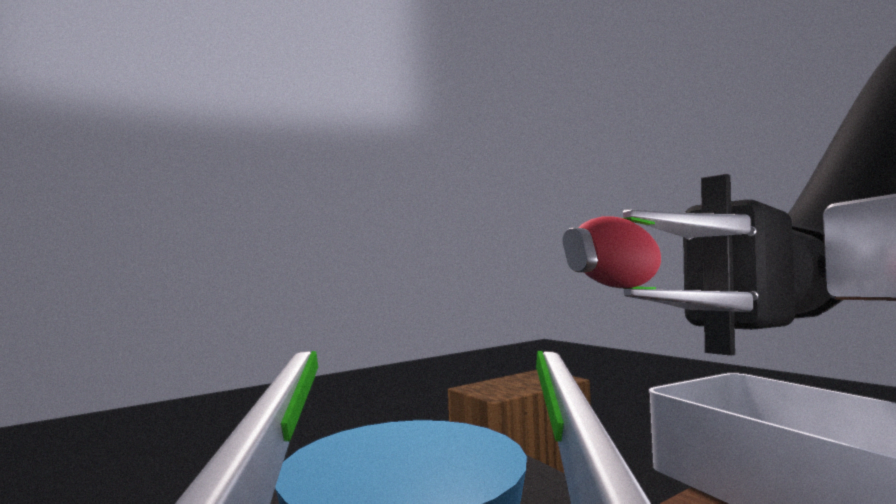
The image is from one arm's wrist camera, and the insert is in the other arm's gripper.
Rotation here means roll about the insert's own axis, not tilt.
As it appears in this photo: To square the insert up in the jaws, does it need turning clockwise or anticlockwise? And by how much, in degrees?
clockwise, 15°
